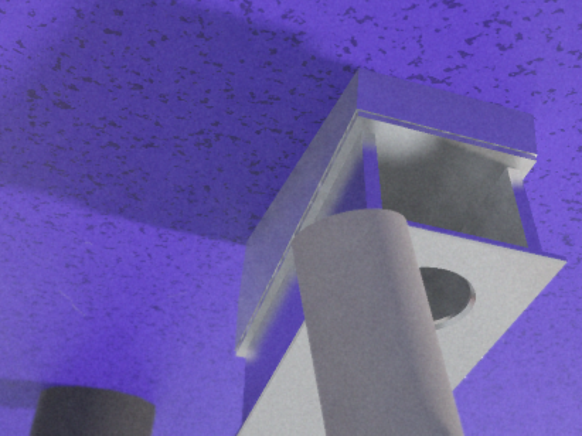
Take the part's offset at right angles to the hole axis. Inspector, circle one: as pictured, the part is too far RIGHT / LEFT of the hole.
Left
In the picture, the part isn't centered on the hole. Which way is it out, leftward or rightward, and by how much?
Leftward, 11.3 mm
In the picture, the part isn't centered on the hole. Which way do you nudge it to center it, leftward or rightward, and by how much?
Rightward, 11.3 mm
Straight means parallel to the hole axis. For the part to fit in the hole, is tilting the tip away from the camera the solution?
Yes
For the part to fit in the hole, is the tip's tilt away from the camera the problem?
No
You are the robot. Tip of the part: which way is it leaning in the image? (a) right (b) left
b
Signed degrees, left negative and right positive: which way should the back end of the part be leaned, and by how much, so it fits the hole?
-8°
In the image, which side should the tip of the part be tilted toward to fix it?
Right
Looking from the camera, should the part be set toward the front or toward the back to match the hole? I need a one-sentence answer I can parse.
It should be set toward the back.
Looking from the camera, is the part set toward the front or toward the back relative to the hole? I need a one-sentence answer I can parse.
It is set toward the front.
